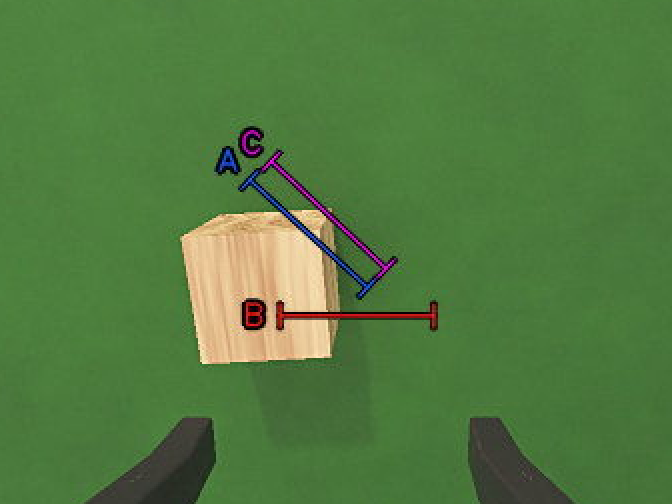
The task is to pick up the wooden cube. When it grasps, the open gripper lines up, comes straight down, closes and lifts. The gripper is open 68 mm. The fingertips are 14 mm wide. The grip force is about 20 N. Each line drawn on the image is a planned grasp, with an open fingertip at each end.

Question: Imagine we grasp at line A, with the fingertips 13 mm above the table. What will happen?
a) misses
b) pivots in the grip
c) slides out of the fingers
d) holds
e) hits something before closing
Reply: c
